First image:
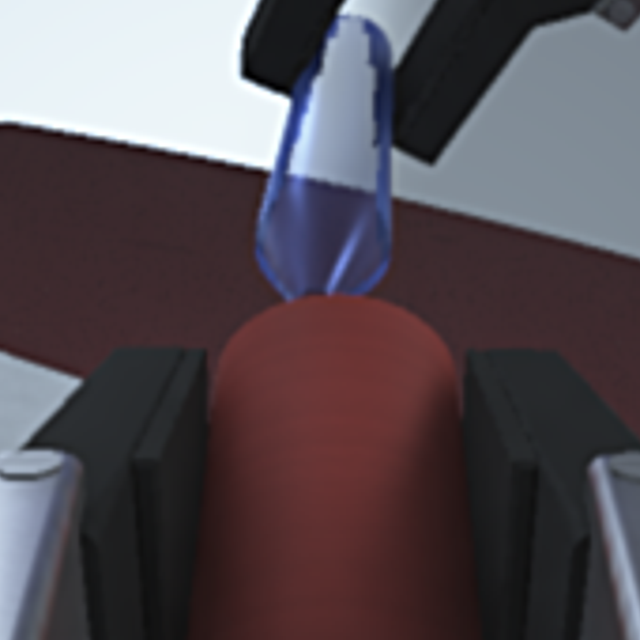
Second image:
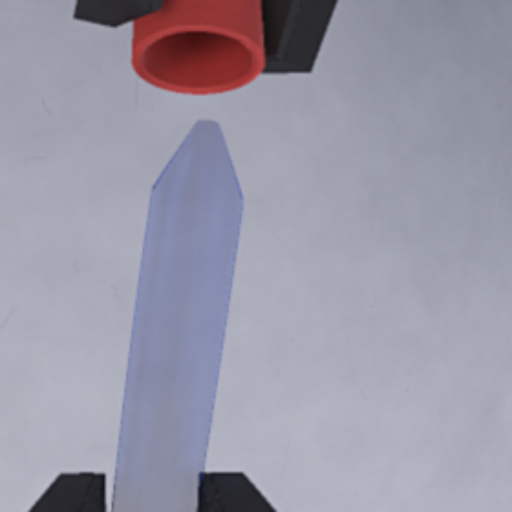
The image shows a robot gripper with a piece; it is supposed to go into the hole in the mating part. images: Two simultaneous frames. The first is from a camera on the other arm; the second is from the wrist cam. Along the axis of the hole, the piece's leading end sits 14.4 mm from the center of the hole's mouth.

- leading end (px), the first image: (315, 305)
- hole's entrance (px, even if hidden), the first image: (336, 386)
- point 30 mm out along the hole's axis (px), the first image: (336, 227)
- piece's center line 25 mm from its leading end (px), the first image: (326, 217)
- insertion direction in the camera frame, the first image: [0.00, 0.75, -0.66]
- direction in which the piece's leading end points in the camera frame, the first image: [-0.04, 0.63, -0.78]
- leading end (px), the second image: (208, 123)
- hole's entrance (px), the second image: (197, 64)
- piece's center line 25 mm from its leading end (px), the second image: (191, 238)
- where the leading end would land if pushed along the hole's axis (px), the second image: (207, 68)
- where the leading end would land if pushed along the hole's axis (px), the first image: (312, 389)

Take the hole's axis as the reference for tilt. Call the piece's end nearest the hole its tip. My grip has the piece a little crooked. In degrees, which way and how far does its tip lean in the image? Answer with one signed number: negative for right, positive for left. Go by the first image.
3°

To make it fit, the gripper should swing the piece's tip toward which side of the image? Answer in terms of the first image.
Right

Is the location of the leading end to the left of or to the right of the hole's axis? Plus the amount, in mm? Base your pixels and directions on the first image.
2.5 mm left

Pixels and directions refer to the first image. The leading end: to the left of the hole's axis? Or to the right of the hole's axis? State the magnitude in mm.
2.5 mm left

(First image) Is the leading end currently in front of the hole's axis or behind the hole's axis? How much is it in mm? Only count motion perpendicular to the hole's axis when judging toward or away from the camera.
0.4 mm behind

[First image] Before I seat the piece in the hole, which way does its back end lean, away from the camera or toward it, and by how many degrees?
Away from the camera, by 9 degrees.
